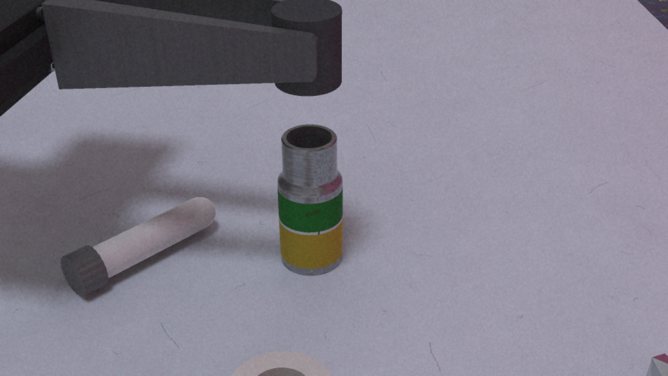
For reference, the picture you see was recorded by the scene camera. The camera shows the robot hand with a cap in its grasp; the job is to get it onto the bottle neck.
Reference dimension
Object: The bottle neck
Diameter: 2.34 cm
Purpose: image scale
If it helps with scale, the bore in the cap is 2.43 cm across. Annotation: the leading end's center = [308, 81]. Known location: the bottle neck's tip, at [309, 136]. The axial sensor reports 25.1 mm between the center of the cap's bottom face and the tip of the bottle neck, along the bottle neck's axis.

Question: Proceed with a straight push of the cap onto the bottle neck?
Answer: Yes. It's lined up and straight, so guide it straight on.

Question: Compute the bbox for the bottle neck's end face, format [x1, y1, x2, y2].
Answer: [282, 124, 335, 150]

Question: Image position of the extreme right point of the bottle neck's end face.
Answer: [335, 136]

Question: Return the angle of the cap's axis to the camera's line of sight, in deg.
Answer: 65 deg

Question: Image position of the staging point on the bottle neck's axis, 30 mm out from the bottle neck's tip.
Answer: [307, 70]

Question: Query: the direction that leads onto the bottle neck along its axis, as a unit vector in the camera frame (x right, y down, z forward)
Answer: [0.00, 0.84, 0.54]

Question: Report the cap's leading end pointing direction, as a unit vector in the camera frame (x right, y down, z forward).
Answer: [0.00, 0.84, 0.54]

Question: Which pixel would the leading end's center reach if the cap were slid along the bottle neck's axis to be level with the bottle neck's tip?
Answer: [309, 136]
